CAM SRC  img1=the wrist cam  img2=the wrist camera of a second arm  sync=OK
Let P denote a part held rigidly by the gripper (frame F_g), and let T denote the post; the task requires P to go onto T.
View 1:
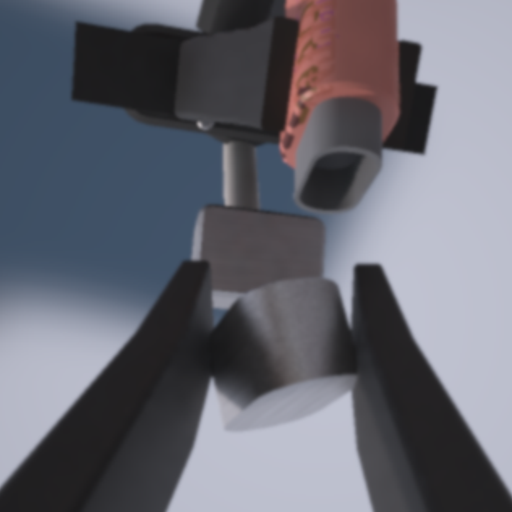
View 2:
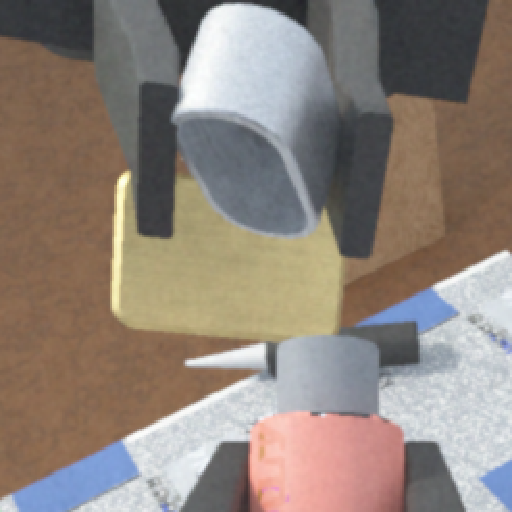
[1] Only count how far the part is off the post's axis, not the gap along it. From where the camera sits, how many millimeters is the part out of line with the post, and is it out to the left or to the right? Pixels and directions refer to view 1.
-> 10 mm, to the left

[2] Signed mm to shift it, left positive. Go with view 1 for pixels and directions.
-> -10 mm
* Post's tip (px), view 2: [329, 366]

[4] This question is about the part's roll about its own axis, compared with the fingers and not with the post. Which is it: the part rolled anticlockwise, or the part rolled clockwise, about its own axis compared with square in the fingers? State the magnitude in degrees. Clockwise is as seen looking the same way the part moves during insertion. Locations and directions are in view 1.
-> 23.5° clockwise
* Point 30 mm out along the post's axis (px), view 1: [333, 360]
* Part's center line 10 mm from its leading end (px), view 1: [284, 379]
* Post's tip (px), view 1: [336, 183]
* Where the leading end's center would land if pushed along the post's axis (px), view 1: [275, 167]
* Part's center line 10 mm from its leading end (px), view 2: [268, 112]

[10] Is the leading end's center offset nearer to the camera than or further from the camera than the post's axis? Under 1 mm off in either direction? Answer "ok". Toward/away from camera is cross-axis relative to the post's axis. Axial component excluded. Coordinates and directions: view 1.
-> Nearer

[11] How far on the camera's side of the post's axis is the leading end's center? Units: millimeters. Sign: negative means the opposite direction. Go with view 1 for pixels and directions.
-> +4

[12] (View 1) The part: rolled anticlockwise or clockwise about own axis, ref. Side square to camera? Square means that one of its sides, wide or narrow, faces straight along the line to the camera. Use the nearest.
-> Clockwise

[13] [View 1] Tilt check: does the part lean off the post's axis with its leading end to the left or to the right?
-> Left
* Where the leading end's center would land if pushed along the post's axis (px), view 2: [242, 372]
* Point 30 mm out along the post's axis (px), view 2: [331, 130]
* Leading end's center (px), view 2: [246, 181]
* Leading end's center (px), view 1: [269, 315]

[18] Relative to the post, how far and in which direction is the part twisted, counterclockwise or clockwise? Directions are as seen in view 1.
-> It's twisted 10.7° clockwise.

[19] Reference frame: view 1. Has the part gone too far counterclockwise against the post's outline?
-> No
